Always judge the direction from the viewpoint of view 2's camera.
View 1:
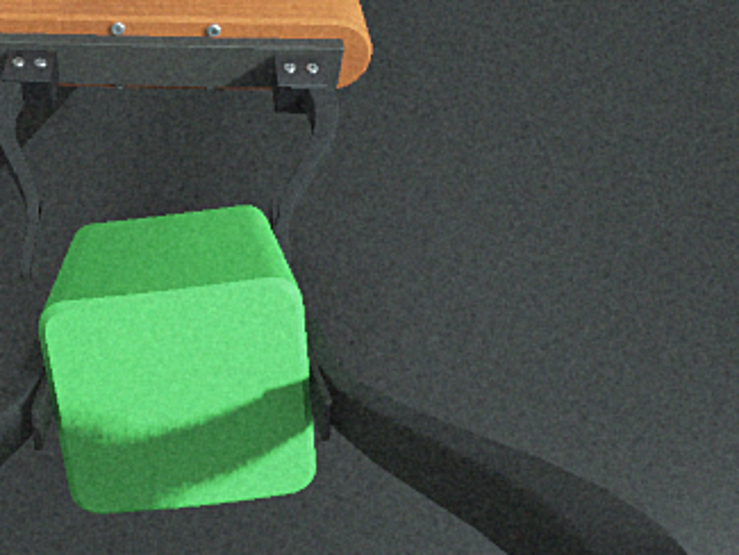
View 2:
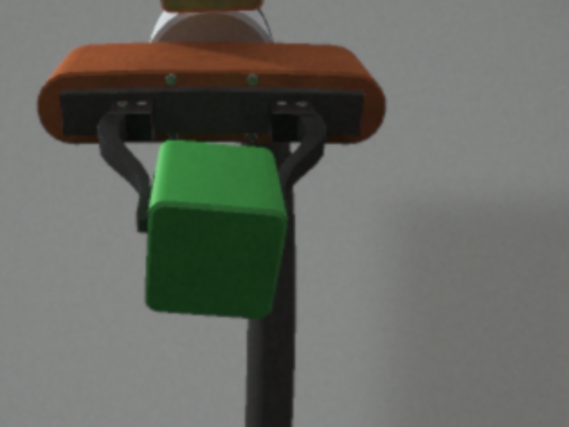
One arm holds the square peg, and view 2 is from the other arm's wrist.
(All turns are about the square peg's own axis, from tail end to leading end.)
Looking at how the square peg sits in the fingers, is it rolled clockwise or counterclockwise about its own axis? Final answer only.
Clockwise

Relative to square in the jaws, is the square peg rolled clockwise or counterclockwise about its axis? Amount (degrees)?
5° clockwise
